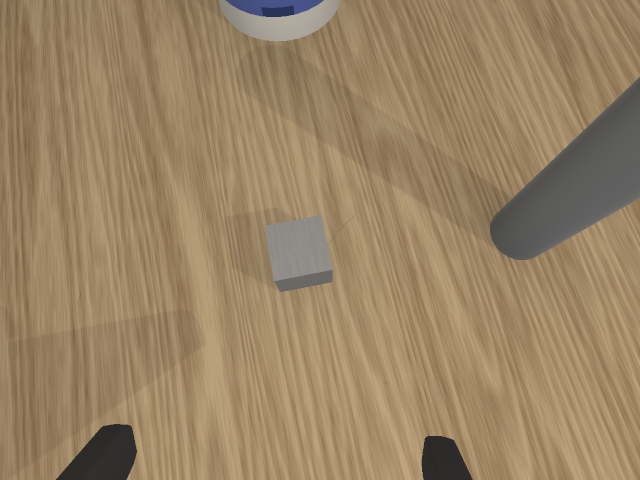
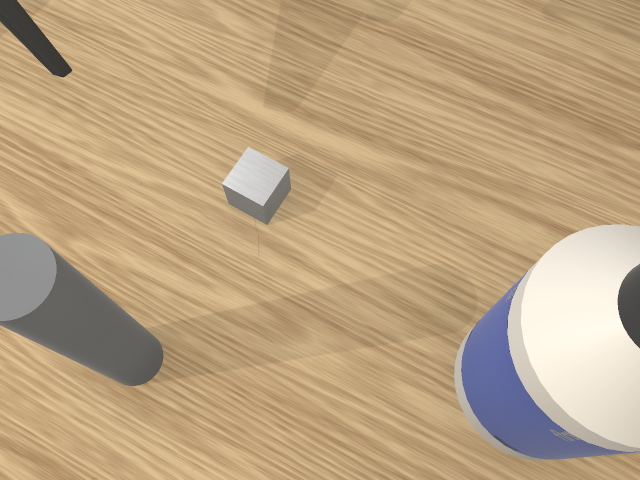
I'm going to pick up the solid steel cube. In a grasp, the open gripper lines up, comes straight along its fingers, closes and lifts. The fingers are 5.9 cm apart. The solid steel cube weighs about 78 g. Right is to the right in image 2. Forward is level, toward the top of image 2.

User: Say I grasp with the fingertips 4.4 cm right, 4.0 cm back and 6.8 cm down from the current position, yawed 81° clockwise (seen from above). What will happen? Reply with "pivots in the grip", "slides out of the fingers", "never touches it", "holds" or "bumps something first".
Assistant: holds
